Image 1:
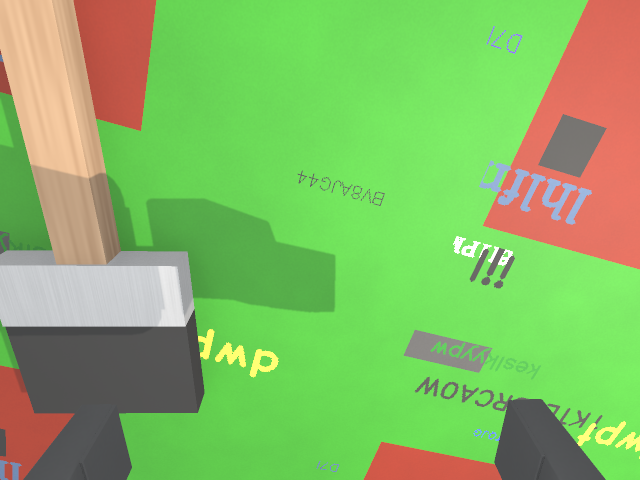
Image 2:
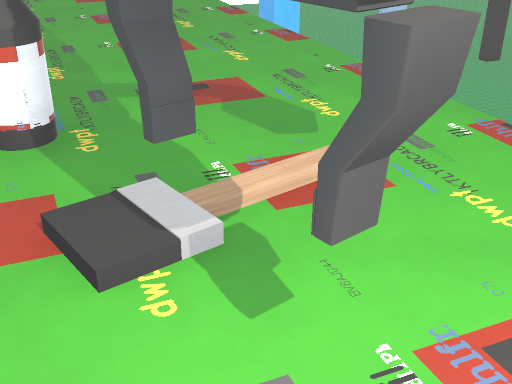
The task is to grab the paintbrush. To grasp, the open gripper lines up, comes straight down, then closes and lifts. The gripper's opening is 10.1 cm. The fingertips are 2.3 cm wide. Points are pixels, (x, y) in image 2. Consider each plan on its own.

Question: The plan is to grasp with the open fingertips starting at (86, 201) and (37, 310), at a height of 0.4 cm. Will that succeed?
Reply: No.

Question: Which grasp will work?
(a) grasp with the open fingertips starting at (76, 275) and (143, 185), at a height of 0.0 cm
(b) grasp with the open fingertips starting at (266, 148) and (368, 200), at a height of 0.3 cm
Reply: (b)

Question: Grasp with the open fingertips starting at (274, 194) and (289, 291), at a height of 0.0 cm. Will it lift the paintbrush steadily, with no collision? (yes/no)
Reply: no

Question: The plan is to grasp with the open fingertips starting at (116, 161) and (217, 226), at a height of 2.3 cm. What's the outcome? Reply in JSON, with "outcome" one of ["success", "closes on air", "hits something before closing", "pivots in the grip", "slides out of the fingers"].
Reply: {"outcome": "closes on air"}
